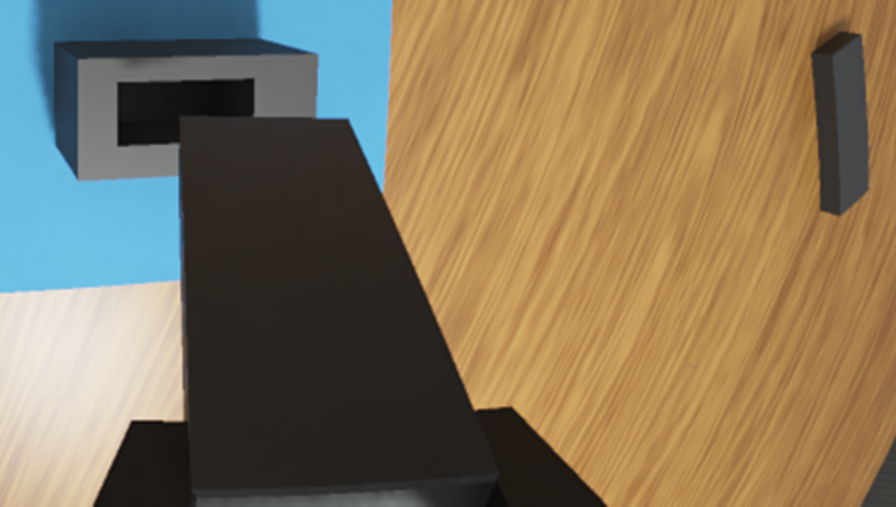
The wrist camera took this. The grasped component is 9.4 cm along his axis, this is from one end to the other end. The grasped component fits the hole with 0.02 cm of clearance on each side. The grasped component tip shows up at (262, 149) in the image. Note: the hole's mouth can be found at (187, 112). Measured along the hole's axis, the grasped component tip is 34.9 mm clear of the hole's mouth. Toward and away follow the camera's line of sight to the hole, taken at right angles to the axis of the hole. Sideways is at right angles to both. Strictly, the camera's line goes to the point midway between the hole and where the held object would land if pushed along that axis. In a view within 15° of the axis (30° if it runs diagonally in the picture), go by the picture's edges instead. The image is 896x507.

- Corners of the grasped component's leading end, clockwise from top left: (182, 117), (344, 119), (337, 179), (181, 178)
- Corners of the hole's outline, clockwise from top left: (116, 82), (255, 78), (253, 140), (116, 146)
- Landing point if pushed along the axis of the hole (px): (208, 117)
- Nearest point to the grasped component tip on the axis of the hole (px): (237, 143)
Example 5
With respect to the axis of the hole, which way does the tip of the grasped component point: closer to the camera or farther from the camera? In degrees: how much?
Farther, 5 degrees
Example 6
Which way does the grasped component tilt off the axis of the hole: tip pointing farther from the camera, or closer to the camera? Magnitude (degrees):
Farther, 5 degrees
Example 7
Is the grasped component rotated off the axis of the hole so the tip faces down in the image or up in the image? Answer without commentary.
Up
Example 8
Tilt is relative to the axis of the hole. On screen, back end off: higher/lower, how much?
Lower, 19°
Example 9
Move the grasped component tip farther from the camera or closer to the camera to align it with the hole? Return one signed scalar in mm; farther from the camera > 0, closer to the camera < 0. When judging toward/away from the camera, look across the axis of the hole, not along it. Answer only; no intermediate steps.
-5.2
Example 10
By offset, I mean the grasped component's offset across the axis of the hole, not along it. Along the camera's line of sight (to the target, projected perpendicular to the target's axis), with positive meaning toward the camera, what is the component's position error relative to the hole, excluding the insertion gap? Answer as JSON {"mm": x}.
{"mm": -5.2}
